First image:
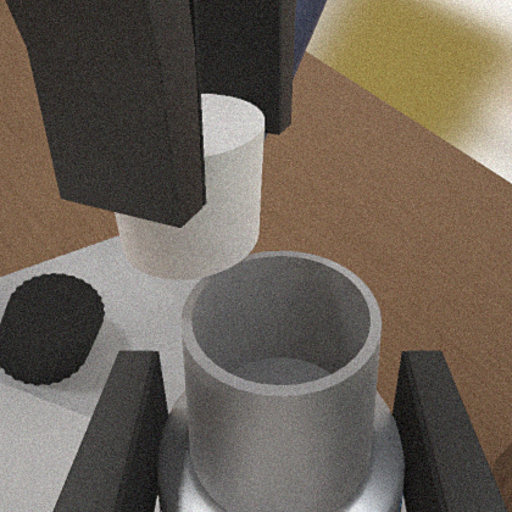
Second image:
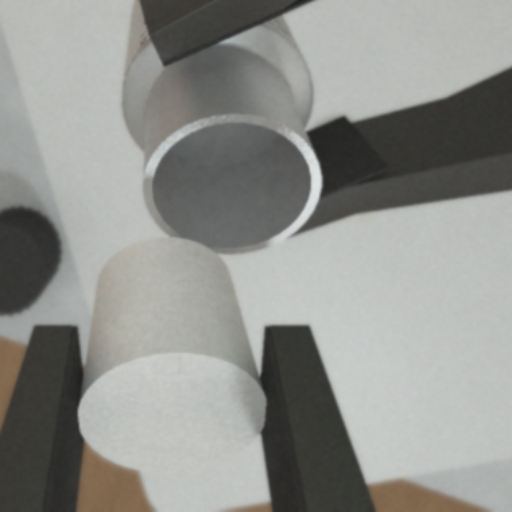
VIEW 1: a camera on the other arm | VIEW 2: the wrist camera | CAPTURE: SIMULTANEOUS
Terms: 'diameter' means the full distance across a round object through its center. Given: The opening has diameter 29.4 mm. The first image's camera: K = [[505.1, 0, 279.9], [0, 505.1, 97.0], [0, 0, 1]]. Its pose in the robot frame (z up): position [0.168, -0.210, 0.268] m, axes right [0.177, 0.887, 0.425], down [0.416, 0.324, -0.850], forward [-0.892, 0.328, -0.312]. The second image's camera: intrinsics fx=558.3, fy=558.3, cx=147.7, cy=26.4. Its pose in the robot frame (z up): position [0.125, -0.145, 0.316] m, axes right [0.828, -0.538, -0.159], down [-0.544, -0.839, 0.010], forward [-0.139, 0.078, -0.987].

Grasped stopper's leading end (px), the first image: [192, 233]
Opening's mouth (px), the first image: [281, 309]
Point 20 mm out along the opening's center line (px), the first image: [281, 203]
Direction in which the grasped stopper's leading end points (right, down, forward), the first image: [0.01, 0.93, 0.36]
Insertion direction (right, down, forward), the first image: [0.00, 0.95, 0.31]
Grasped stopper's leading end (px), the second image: [164, 288]
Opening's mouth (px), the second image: [231, 188]
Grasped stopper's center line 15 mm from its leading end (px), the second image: [169, 358]
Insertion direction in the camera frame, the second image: [0.02, -0.41, 0.91]
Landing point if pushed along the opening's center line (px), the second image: [164, 285]
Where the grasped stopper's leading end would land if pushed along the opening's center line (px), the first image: [192, 236]
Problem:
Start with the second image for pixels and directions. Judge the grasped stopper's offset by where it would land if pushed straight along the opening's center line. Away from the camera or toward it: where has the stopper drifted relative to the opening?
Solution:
Away from it
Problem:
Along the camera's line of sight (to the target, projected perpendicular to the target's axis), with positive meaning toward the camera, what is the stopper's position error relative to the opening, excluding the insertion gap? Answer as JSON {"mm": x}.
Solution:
{"mm": -24.0}
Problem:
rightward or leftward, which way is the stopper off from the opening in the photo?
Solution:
leftward
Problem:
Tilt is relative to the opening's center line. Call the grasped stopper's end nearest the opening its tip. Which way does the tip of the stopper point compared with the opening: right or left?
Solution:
Left
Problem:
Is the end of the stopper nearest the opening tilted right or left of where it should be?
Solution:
left
